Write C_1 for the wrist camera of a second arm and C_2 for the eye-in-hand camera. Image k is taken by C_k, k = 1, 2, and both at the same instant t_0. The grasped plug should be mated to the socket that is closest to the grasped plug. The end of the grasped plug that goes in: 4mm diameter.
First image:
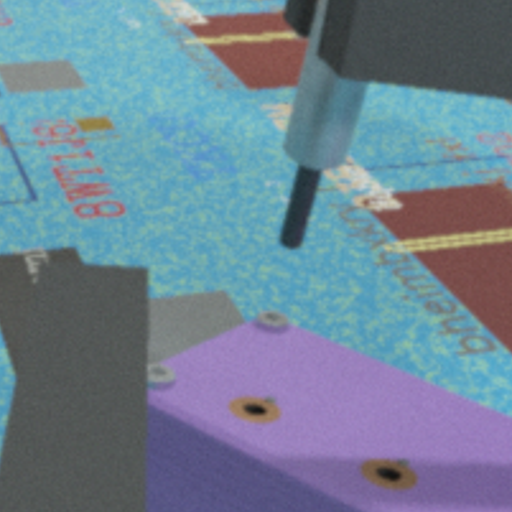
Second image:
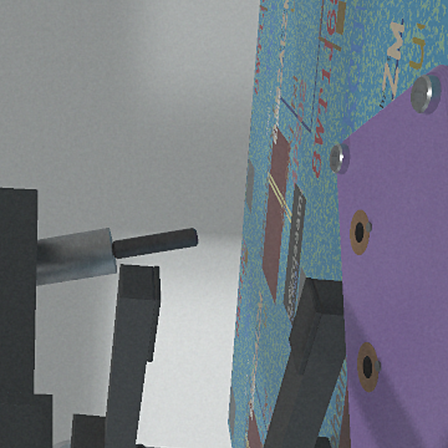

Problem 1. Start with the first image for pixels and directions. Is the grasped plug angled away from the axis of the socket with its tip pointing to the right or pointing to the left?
left

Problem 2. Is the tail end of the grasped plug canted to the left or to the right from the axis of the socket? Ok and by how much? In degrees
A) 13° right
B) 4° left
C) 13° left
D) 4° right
D

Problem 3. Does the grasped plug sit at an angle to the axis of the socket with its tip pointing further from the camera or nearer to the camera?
further

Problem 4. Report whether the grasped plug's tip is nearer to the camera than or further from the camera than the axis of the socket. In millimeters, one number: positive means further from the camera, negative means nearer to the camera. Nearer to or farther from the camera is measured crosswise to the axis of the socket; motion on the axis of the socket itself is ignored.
-3.7
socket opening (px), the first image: [254, 409]
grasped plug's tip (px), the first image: [289, 244]
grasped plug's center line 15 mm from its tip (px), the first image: [310, 167]
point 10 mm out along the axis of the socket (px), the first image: [263, 359]
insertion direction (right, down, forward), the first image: [-0.11, 0.90, 0.42]
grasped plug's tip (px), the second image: [197, 236]
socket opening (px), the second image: [359, 232]
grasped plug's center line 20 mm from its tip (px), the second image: [103, 251]
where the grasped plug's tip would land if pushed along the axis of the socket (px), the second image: [354, 248]
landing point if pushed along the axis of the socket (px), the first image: [259, 420]
